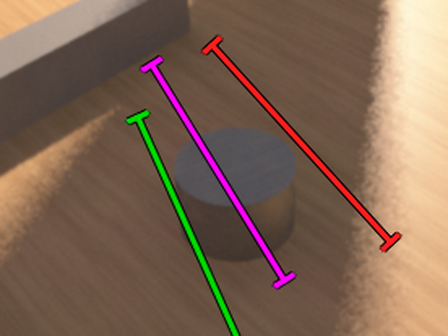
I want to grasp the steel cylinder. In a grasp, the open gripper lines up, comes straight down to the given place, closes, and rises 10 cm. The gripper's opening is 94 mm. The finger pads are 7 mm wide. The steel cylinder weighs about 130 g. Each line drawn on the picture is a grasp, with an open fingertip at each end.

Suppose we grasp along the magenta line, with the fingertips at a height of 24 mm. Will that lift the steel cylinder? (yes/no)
no
